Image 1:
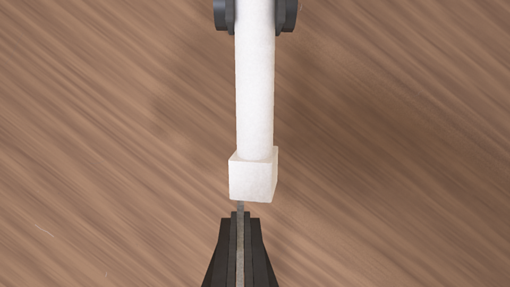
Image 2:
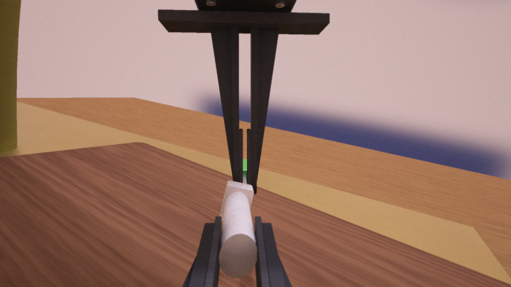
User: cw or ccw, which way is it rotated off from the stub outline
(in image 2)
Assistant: cw
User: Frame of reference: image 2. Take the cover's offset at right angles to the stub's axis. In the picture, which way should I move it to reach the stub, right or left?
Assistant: right
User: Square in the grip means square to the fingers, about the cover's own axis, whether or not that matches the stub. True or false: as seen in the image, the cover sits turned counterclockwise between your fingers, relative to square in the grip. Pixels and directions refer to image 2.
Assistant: False
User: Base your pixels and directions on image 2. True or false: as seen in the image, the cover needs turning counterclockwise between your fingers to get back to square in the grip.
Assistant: True
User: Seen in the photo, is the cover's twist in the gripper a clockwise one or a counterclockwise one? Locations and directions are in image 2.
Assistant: It's a clockwise twist.
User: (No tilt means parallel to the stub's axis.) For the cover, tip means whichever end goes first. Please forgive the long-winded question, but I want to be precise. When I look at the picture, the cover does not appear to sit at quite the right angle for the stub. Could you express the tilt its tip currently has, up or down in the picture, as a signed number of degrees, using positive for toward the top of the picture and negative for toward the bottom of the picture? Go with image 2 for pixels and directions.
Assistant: +2°
